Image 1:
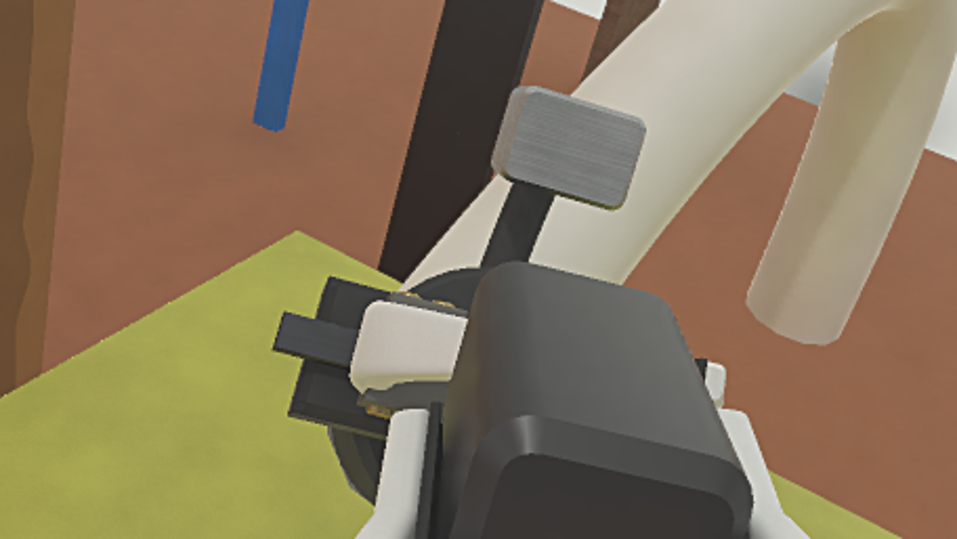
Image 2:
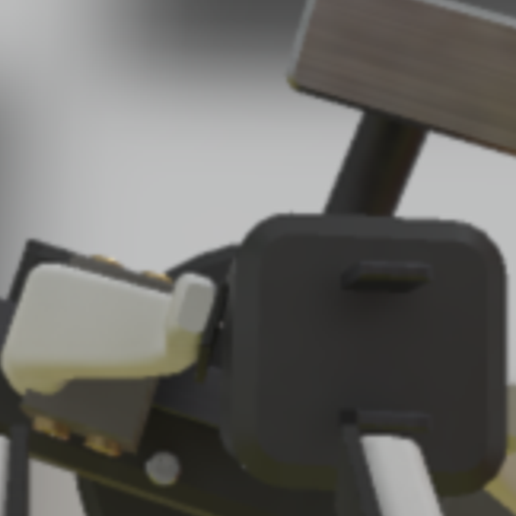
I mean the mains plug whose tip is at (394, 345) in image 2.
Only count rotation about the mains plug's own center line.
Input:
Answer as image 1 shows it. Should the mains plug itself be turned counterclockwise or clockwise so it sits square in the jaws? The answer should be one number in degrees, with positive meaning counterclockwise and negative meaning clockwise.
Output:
15
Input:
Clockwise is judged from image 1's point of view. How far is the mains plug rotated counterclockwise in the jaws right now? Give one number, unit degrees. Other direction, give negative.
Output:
-15
